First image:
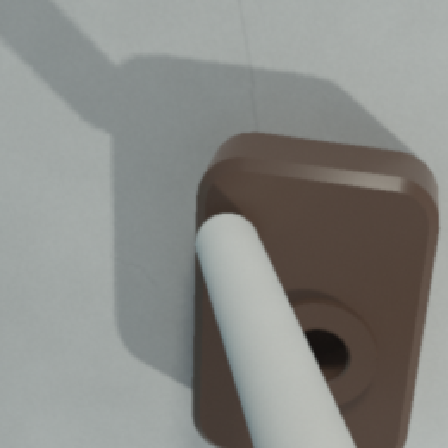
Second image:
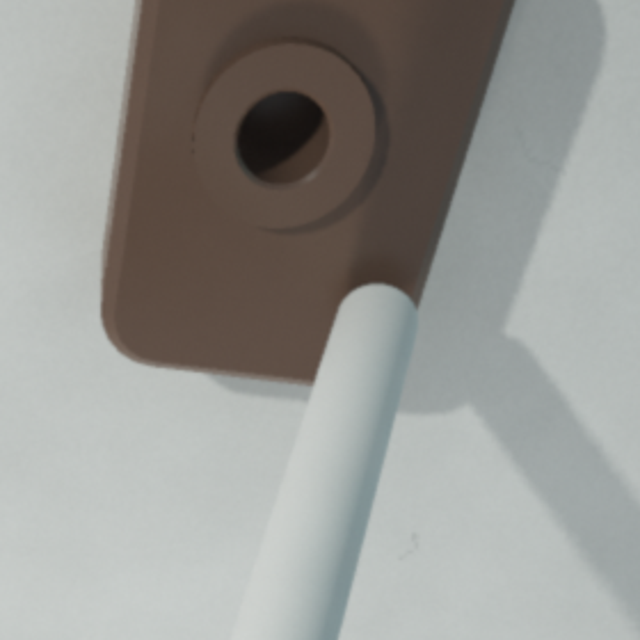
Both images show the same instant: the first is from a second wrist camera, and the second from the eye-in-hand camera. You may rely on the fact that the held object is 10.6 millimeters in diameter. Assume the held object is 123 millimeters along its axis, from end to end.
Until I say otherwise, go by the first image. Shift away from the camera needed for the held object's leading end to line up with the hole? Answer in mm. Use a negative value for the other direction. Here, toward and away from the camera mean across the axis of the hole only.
+17.2
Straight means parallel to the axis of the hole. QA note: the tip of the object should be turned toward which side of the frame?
Right
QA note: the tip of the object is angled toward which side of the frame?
Left
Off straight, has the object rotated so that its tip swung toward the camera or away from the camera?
Away from the camera
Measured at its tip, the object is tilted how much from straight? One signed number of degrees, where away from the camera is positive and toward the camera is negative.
+8°
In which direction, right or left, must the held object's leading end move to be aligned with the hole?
Right
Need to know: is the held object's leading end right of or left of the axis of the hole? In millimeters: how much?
20.2 mm left
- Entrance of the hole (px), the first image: (317, 357)
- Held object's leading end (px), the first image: (227, 244)
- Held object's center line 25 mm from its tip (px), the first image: (247, 298)
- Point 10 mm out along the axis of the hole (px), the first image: (313, 384)
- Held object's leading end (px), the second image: (377, 322)
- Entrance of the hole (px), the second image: (284, 140)
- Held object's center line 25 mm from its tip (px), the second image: (344, 433)
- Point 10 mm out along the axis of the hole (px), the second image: (291, 176)
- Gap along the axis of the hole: 1.6 mm
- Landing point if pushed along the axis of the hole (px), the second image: (375, 315)
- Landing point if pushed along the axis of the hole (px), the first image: (229, 240)
